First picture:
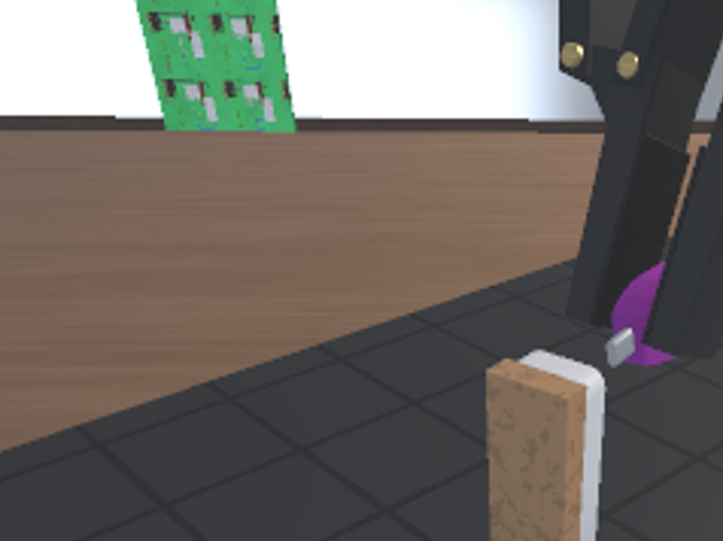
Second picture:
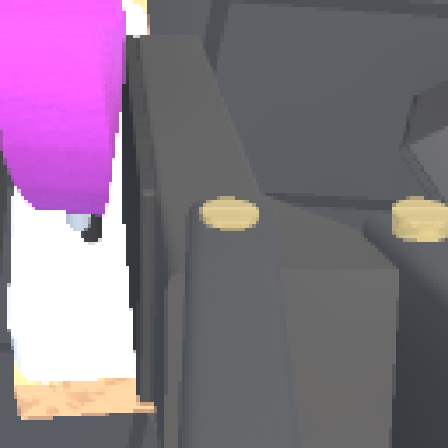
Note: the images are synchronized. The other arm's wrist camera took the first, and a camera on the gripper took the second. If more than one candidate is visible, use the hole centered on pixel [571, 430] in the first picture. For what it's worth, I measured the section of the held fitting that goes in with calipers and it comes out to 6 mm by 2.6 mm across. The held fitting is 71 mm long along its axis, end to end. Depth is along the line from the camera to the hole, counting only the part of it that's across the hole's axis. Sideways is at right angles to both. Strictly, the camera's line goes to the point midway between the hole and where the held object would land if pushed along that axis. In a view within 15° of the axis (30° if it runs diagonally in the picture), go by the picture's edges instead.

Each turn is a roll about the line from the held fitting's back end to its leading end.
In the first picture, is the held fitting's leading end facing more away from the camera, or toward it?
Toward
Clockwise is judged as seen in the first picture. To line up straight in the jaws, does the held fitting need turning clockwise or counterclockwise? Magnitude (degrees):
Clockwise, 8°
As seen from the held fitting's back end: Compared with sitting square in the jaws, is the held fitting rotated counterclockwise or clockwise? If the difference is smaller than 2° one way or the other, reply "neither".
Clockwise
